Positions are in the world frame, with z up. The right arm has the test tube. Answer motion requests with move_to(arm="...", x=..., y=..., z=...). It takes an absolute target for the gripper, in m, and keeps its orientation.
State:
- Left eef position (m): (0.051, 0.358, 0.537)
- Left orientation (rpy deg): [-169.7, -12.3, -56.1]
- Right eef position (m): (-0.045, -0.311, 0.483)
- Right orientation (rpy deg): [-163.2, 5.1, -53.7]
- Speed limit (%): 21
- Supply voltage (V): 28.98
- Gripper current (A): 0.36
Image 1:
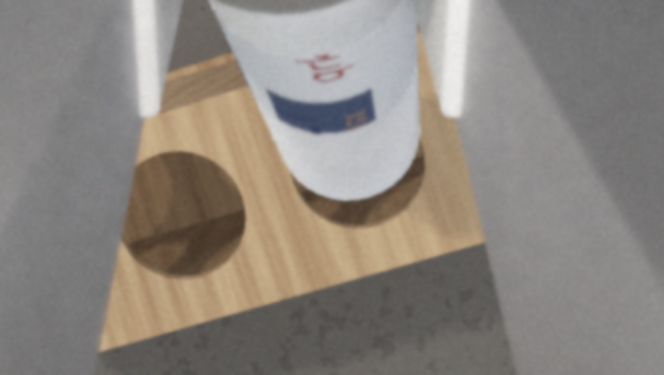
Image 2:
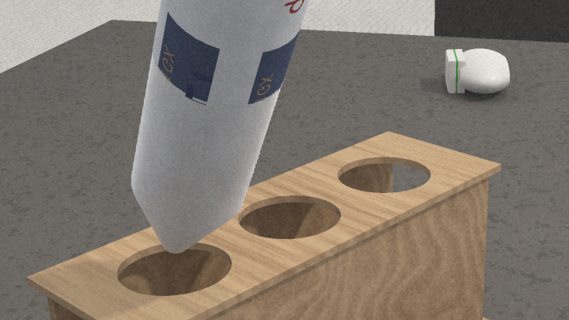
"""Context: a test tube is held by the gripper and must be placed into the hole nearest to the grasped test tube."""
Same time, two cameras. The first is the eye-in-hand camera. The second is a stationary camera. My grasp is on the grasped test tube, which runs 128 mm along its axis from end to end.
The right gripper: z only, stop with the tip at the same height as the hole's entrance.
move_to(arm="right", x=-0.045, y=-0.311, z=0.475)
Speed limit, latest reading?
21%
